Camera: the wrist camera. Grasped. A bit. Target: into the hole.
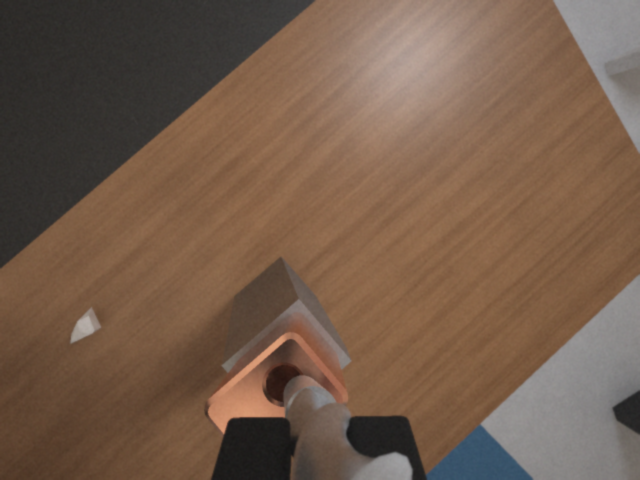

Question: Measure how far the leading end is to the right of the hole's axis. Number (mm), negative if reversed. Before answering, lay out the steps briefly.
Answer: Leading end at [301, 394], hole at [283, 384]
Gap along the axis ≈ 2.4 mm
Pushed straight in, it lands at [302, 392]
Its miss has a component of 19.0 px right
Scale that way ≈ 3.04 px/mm
Offset = 19.0 / 3.04 = 6.2 mm
Answer: +6.2
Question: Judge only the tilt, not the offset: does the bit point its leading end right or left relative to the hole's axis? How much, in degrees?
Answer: left, 3°
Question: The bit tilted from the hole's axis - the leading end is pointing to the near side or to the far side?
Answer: far side
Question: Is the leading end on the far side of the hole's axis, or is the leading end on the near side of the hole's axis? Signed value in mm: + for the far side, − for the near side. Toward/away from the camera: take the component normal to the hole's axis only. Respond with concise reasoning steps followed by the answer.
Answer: Leading end at [301, 394], hole at [283, 384]
Gap along the axis ≈ 2.4 mm
Pushed straight in, it lands at [302, 392]
Its miss has a component of 4.5 px to the far side
Scale that way ≈ 3.11 px/mm
Offset = 4.5 / 3.11 = 1.4 mm
Answer: +1.4
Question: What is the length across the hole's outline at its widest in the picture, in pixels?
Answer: 38 px
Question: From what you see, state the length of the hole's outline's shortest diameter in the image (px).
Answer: 37 px
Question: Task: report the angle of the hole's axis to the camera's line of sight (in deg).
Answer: 19°
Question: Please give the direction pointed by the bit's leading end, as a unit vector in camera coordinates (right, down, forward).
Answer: [-0.10, 0.29, 0.95]
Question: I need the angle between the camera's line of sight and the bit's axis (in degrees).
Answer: 7°
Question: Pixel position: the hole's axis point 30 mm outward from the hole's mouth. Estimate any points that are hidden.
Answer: [273, 427]
